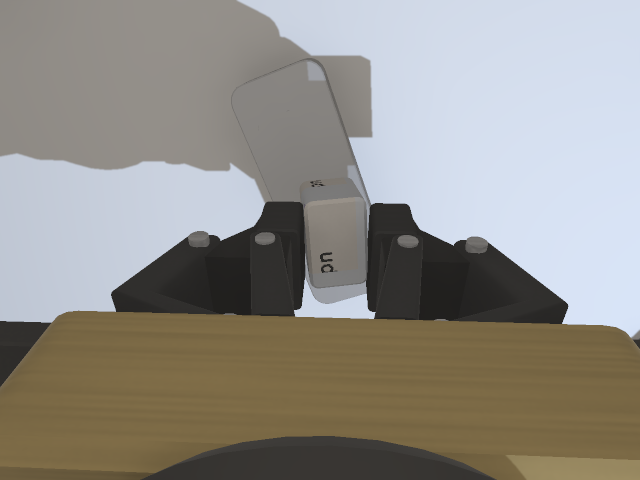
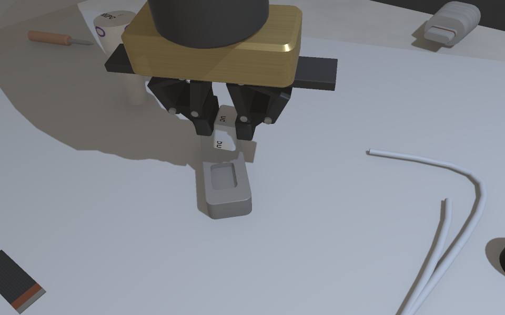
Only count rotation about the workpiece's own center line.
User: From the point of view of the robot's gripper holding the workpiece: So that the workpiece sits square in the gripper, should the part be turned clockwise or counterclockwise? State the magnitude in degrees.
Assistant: clockwise, 4 degrees
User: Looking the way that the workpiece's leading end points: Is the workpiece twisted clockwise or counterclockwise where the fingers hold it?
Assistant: counterclockwise
